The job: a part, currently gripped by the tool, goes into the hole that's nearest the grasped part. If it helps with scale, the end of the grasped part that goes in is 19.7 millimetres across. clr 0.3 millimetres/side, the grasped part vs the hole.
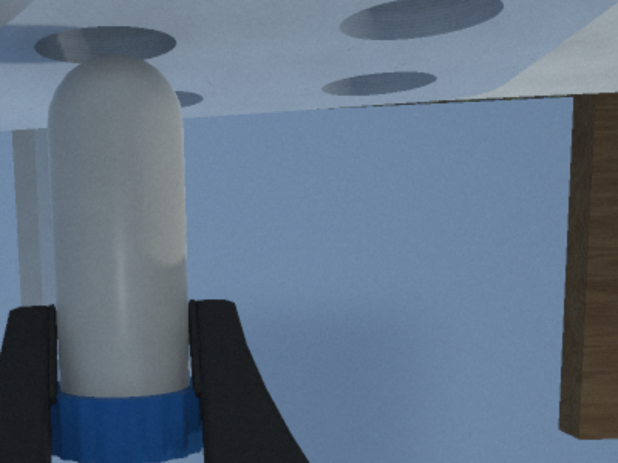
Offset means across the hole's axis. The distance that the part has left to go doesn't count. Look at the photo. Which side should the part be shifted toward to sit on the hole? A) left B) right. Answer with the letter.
A
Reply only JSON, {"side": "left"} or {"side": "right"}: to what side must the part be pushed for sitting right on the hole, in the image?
{"side": "left"}
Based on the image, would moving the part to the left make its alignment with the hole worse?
No
